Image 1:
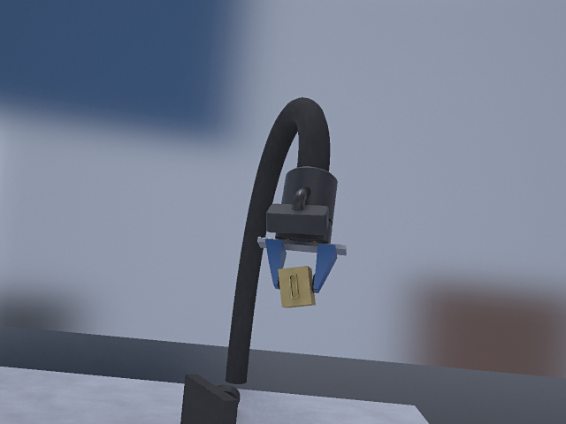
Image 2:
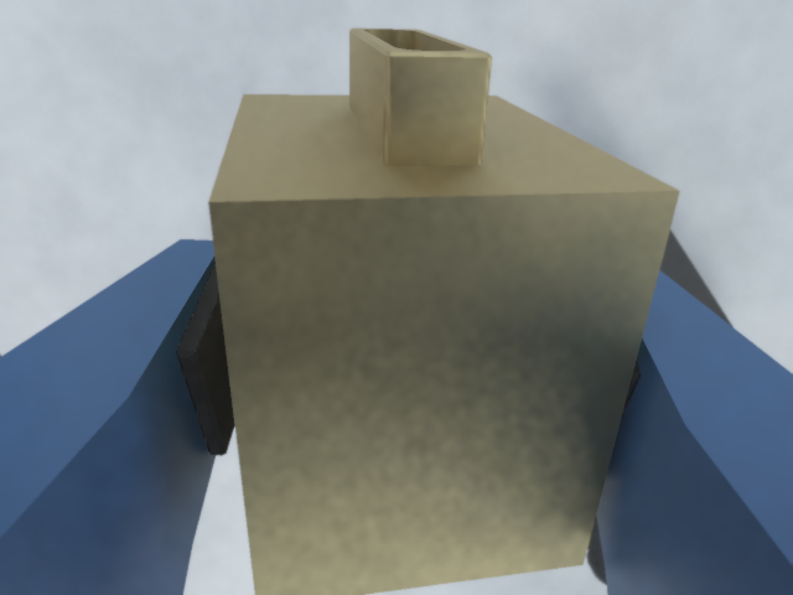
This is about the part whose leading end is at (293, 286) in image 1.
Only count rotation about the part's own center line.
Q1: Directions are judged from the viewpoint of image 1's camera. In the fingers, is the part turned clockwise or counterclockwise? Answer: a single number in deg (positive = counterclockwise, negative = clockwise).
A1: 12
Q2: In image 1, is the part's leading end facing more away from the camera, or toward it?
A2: Toward
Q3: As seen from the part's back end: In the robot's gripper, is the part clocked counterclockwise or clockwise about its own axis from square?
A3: Clockwise
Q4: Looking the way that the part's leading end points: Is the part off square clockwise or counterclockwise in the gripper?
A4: Clockwise
